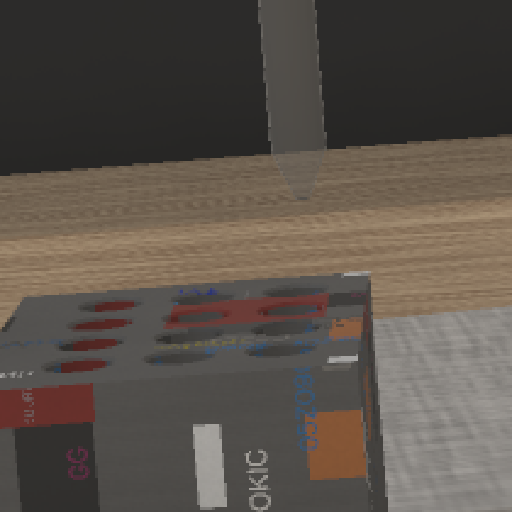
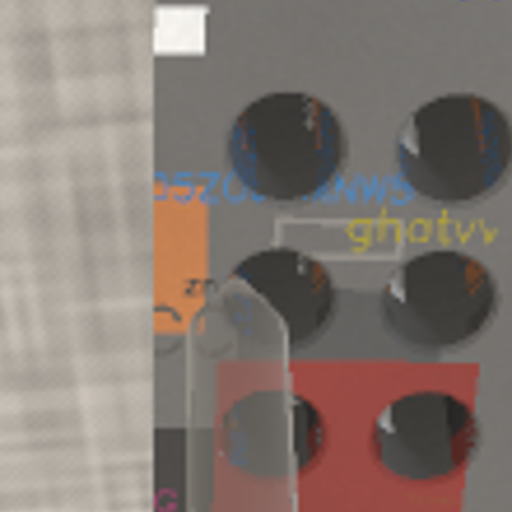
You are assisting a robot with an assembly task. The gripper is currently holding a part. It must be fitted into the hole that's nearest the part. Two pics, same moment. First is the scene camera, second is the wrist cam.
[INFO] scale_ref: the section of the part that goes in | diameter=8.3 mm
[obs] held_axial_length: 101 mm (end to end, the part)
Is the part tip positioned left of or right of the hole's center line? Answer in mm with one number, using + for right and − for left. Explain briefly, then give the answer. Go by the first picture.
Leading end at [302, 198], hole at [281, 348]
Gap along the axis ≈ 22.4 mm
Pushed straight in, it lands at [314, 346]
Its miss has a component of 32.8 px right
Scale that way ≈ 6.68 px/mm
Offset = 32.8 / 6.68 = 4.9 mm
Answer: +4.9
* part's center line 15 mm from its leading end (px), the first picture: [294, 99]
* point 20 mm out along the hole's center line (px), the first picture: [270, 217]
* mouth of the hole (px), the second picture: [285, 150]
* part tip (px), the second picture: [235, 288]
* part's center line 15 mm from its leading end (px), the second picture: [239, 393]
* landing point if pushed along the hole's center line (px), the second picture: [230, 150]
